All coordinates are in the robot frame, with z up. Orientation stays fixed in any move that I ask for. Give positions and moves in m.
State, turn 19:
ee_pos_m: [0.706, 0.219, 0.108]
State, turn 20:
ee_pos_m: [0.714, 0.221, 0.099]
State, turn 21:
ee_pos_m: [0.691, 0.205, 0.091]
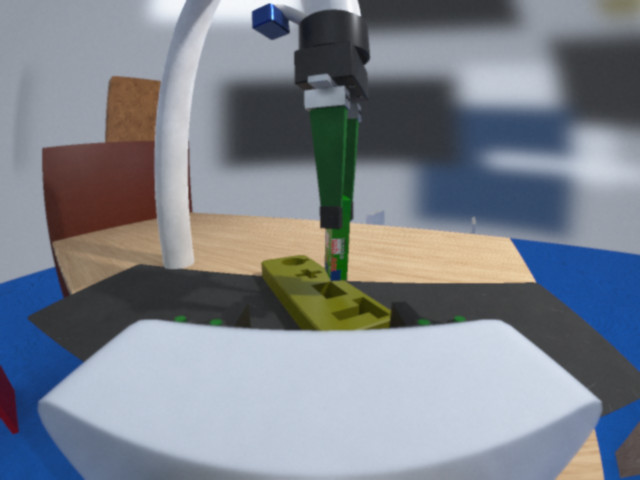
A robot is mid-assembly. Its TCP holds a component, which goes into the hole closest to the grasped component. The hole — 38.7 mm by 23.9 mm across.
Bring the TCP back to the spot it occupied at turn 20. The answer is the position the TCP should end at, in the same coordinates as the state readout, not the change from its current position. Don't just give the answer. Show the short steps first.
Now at [0.691, 0.205, 0.091]
Move by [0.023, 0.016, 0.008]
x: 0.691 + 0.023 = 0.714
y: 0.205 + 0.016 = 0.221
z: 0.091 + 0.008 = 0.099
Answer: [0.714, 0.221, 0.099]
